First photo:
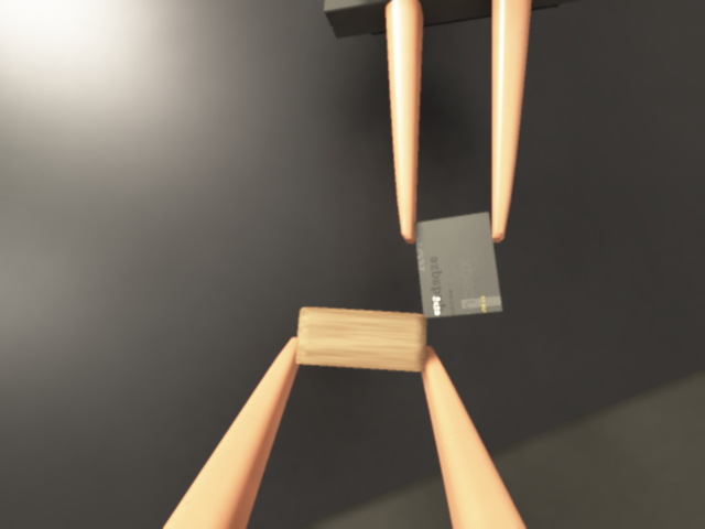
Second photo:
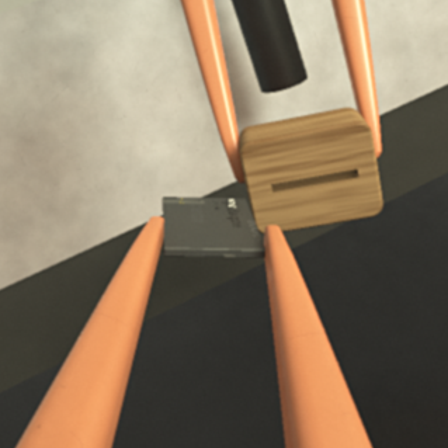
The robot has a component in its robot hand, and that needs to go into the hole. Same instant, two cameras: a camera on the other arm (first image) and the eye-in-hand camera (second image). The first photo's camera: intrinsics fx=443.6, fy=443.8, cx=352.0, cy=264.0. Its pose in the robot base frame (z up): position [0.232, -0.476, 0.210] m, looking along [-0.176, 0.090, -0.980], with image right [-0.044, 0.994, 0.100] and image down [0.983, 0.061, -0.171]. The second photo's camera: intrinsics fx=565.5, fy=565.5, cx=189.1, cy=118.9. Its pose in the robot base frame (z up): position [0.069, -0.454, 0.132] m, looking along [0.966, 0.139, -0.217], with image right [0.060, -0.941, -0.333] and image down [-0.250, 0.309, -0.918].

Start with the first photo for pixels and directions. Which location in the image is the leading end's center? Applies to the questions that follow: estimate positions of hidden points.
[462, 315]
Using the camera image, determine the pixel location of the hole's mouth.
[360, 314]
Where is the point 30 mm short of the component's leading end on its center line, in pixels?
[451, 224]
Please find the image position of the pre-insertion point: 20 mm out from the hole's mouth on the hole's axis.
[364, 253]
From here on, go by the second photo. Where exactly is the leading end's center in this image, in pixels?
[203, 200]
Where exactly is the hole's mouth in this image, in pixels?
[314, 181]
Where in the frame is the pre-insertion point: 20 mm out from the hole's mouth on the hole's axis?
[325, 211]
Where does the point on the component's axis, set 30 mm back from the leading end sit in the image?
[214, 249]
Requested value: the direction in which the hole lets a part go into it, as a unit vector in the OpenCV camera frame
[0.07, -0.28, 0.96]
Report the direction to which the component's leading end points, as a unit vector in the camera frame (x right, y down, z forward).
[-0.06, -0.24, 0.97]
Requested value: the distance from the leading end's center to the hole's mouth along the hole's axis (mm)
1.7 mm
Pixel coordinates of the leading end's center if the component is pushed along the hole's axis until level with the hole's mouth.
[204, 198]
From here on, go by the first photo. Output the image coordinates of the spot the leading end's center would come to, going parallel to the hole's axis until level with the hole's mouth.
[462, 320]
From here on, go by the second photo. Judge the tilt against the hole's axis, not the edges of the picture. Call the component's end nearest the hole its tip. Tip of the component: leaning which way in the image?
Left
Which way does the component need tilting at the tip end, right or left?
Right
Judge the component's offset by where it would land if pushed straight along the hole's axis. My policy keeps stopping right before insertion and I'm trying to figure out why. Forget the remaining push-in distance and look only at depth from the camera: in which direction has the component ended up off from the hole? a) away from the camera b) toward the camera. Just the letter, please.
a
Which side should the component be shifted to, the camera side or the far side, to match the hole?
The camera side, 2.0 mm.
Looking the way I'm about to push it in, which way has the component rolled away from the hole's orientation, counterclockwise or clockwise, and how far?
Clockwise, 16°.
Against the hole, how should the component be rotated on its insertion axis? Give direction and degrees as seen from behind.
Anticlockwise 16°
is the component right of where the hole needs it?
no
